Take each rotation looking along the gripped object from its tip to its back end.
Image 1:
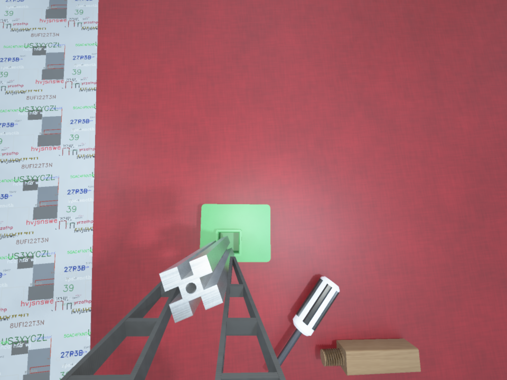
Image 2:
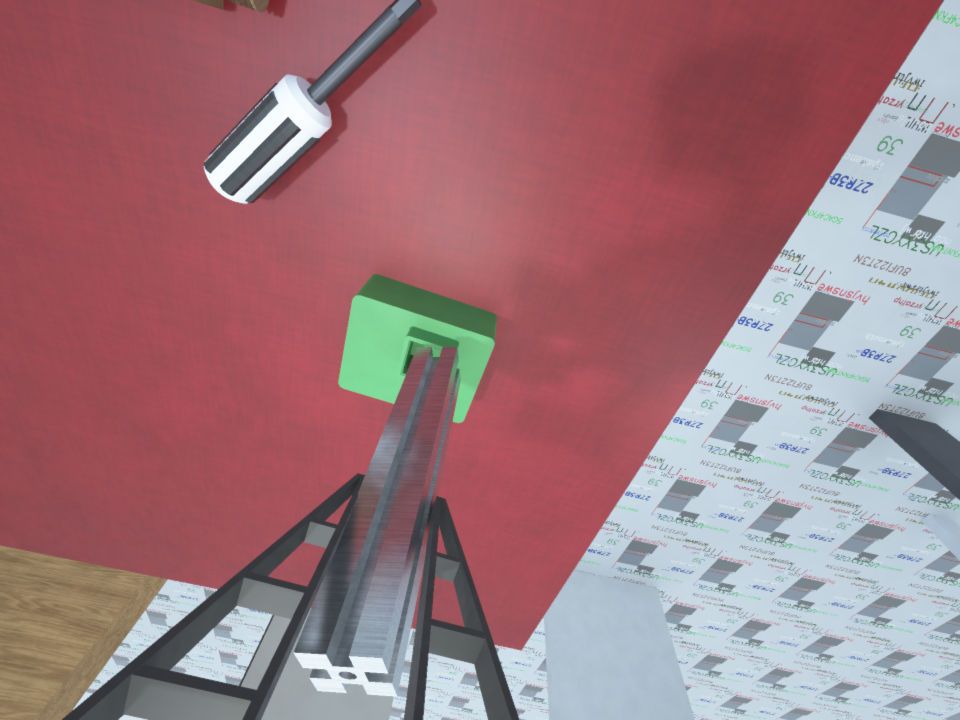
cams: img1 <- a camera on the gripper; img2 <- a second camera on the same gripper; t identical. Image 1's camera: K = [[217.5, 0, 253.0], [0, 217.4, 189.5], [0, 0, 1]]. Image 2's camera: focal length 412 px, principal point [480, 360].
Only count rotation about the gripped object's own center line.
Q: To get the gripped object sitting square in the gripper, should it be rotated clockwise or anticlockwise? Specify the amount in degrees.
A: 22° anticlockwise
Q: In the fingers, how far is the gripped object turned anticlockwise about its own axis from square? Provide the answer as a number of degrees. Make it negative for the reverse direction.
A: -22
